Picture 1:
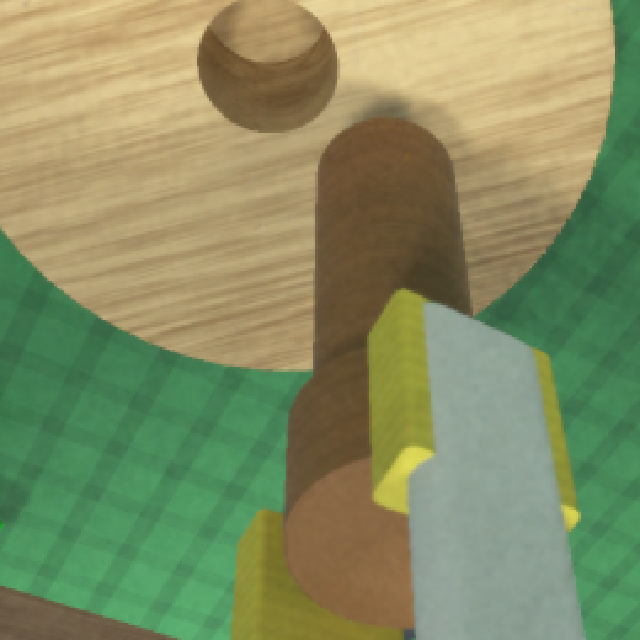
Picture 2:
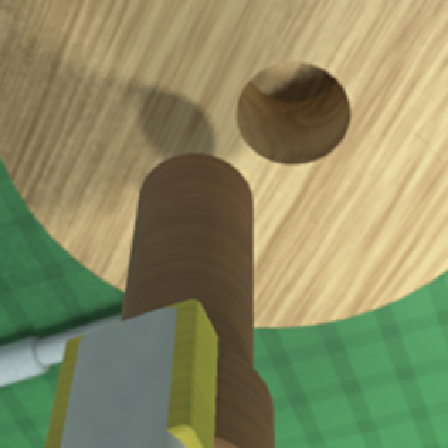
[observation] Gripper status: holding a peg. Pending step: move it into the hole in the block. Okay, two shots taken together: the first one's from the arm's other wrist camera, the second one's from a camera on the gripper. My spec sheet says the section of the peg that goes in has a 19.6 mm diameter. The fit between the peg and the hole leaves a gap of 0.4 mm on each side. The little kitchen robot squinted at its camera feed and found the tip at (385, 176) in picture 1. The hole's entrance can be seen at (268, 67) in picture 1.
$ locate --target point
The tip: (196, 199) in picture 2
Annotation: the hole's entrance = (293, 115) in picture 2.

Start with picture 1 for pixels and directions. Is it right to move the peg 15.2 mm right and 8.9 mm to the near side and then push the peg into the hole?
No. That move goes the wrong way. Tilt the peg's tail end 3 deg right, pivoting on its tip. Move the peg 15.2 mm left and 8.9 mm to the near side. Then guide it straight in.
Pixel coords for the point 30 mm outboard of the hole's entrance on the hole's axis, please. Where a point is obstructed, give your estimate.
(272, 170)
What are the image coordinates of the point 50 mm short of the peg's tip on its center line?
(397, 394)
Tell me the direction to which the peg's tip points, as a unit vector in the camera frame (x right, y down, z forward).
[-0.07, -0.72, 0.69]
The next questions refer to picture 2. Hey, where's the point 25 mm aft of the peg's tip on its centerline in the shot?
(190, 280)
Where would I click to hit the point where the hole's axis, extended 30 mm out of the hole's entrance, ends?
(292, 207)
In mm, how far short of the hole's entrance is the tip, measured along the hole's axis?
17.4 mm
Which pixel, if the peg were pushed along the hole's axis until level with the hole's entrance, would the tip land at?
(202, 147)
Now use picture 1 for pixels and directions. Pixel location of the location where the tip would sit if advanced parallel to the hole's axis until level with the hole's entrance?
(376, 118)
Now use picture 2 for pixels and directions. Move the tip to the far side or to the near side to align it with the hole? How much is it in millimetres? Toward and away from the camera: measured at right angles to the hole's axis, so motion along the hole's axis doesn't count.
Near side, 7.7 mm
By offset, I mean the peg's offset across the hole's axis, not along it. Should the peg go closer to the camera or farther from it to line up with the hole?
Closer
